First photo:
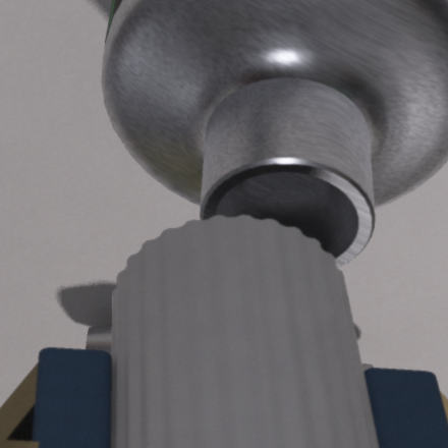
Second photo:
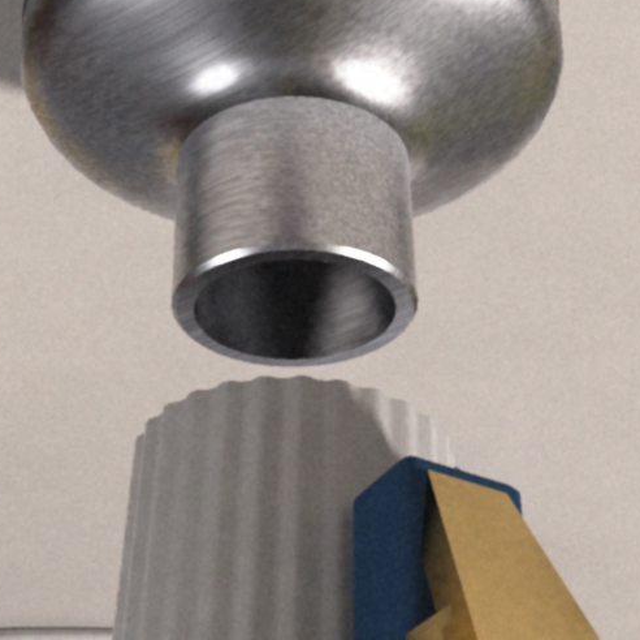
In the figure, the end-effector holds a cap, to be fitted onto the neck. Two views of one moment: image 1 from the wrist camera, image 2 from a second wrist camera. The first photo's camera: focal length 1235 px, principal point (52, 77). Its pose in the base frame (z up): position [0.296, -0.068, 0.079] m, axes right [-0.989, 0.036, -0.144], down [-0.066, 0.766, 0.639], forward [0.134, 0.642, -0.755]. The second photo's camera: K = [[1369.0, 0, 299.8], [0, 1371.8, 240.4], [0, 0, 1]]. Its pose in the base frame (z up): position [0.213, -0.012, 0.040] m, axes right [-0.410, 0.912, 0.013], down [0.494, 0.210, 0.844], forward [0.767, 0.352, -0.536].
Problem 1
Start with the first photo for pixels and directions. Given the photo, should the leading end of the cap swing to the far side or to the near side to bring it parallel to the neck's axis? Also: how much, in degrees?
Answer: near side, 4.5°

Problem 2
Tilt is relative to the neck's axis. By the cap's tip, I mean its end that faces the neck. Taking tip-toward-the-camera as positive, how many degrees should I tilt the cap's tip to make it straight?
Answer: 4.5 degrees

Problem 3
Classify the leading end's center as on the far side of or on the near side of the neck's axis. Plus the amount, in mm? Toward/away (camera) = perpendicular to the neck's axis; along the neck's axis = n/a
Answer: far side, 1.8 mm

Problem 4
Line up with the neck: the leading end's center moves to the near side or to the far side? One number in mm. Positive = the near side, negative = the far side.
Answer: 1.8

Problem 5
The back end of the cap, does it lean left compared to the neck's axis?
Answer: no

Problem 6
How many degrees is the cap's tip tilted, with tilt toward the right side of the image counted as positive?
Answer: -5.9°
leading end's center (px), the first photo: (228, 302)
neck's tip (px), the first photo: (286, 223)
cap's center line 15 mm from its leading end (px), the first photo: (240, 431)
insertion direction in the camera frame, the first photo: [0.14, -0.64, 0.76]
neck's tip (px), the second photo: (294, 312)
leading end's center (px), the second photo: (293, 465)
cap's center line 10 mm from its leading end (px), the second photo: (289, 601)
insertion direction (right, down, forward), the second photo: [-0.01, -0.84, 0.54]
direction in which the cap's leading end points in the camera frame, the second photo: [0.02, -0.77, 0.64]
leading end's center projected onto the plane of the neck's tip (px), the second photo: (292, 350)
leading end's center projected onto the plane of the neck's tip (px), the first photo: (231, 233)

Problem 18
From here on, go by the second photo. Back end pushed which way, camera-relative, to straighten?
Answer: Away from the camera.
